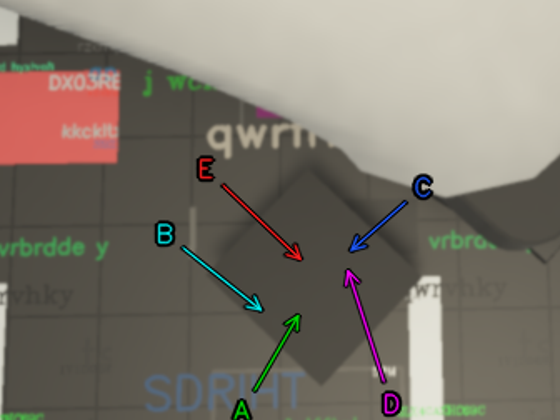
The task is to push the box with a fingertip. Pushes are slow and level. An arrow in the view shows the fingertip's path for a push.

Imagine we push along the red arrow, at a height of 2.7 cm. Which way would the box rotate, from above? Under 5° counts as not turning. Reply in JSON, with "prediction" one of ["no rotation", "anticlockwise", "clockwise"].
{"prediction": "no rotation"}
